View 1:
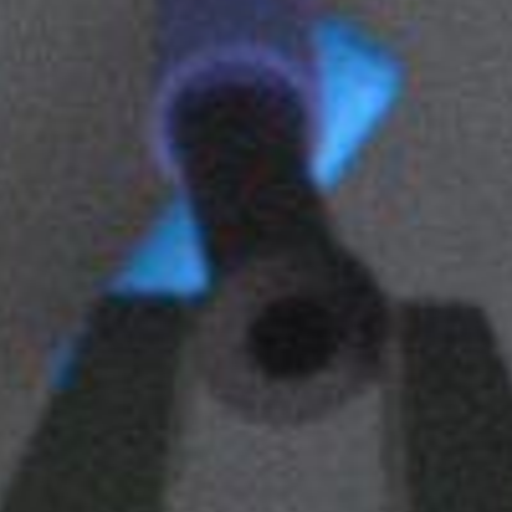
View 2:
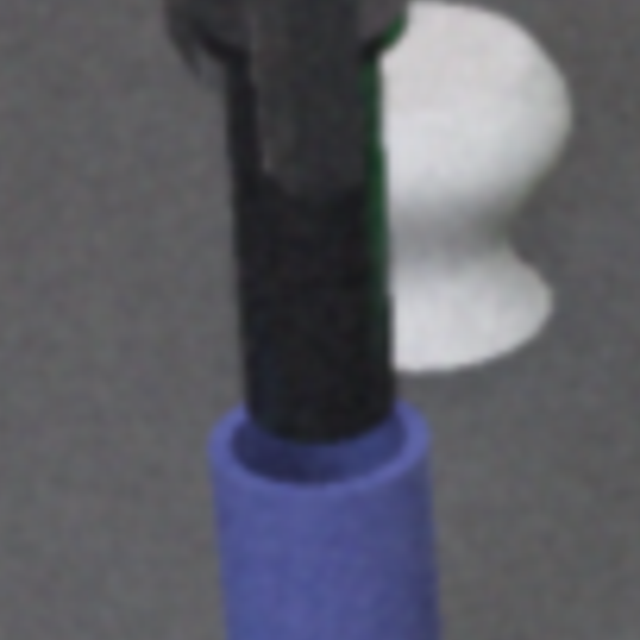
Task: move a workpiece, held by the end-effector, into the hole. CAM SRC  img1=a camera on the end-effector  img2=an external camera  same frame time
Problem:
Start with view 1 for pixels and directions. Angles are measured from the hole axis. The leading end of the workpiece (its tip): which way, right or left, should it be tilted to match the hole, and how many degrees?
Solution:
Right, 6°
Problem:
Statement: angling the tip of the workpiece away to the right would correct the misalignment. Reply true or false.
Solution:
true
